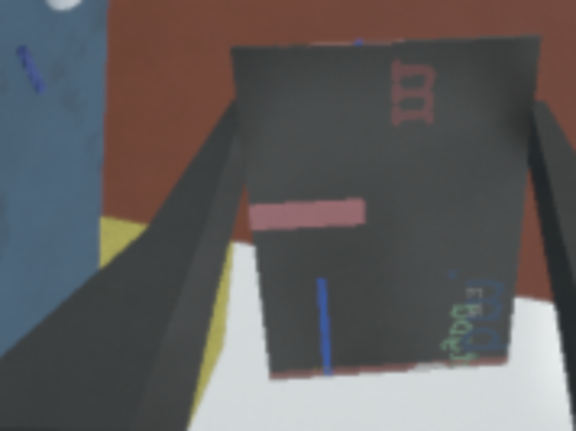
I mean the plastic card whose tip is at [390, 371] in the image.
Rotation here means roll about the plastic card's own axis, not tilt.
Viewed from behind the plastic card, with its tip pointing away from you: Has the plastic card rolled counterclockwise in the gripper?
Yes
